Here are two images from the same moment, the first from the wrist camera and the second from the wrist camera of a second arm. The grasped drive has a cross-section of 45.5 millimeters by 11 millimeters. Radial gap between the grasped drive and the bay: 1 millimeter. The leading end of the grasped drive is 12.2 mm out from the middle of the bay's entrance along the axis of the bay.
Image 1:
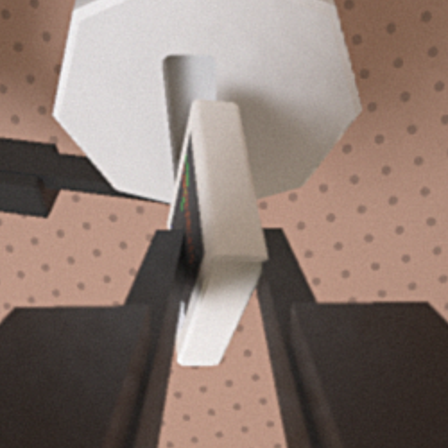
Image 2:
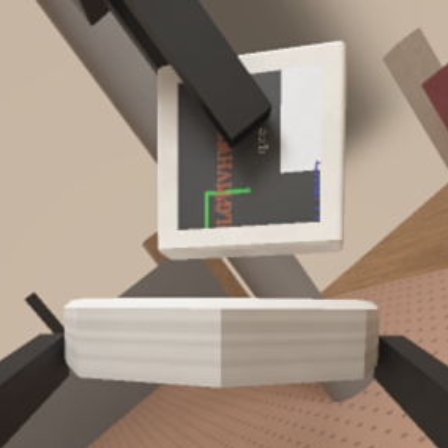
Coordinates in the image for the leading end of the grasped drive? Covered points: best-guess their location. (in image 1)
[198, 169]

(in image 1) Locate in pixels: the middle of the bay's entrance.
[192, 131]

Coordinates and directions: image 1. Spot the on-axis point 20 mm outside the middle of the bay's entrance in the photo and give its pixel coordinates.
[191, 186]

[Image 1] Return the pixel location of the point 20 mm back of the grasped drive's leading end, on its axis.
[206, 228]

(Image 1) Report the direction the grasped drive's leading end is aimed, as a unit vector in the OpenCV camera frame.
[-0.10, -0.82, 0.57]

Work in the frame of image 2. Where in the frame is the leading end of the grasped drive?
[249, 252]

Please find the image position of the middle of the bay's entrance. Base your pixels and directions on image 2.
[240, 301]

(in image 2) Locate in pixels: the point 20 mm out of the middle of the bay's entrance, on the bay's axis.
[242, 218]

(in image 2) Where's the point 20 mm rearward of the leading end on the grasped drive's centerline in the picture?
[250, 171]

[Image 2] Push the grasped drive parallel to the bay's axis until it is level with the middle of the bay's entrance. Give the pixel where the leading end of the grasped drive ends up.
[248, 301]

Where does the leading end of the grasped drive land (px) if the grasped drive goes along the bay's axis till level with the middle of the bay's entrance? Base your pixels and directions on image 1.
[199, 137]

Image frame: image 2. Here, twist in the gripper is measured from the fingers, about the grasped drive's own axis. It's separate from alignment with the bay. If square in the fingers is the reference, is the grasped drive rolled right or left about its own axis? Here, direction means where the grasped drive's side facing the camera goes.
left

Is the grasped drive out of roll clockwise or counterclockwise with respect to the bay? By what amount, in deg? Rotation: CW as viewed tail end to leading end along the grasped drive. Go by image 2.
12° clockwise

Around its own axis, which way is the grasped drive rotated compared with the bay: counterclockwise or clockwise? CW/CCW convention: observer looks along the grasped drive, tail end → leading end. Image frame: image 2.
clockwise

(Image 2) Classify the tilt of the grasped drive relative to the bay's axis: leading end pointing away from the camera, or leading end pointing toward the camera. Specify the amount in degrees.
6° toward

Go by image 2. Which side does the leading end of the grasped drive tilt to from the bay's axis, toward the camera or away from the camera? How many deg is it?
6° toward

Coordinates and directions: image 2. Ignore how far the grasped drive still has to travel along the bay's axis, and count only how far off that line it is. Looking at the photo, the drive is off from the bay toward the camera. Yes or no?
No

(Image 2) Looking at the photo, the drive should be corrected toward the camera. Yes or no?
Yes
